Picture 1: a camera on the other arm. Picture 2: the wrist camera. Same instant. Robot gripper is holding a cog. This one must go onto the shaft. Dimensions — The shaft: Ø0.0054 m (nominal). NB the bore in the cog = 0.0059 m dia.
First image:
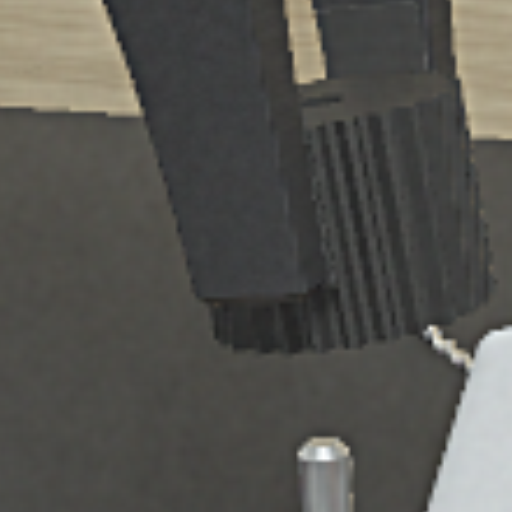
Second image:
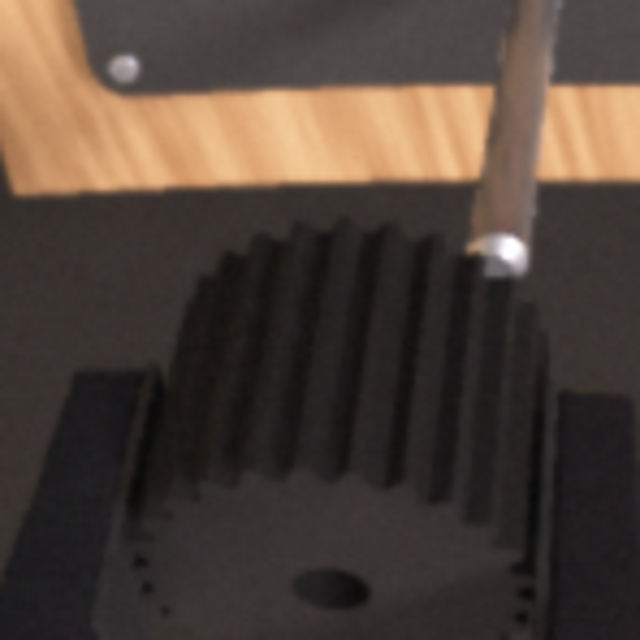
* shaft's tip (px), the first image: x=322, y=441
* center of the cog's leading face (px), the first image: x=356, y=311
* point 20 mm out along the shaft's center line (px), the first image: x=309, y=258
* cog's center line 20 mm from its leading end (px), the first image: x=321, y=128
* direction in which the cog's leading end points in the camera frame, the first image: [0.12, 0.93, 0.34]
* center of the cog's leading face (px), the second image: x=365, y=348
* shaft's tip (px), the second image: x=495, y=268
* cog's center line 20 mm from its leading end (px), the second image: x=335, y=557
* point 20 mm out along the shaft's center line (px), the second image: x=474, y=432
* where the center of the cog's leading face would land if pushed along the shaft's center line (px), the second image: x=384, y=258
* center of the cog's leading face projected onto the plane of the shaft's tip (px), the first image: x=363, y=412
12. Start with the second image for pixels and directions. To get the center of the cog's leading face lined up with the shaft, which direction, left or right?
right
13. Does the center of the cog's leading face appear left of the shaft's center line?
yes
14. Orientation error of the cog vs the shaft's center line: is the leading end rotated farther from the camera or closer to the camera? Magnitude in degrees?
closer, 7°
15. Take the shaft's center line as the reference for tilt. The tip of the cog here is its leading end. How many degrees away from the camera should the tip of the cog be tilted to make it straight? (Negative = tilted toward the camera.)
7°
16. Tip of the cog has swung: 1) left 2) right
1
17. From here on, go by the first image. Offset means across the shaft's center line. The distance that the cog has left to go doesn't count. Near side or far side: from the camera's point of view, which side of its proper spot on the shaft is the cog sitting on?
Far side
